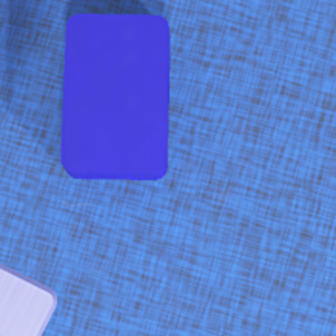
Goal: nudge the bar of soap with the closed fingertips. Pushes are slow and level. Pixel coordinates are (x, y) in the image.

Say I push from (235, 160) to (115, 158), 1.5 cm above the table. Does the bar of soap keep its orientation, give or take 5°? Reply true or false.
false

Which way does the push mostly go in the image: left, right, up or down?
left
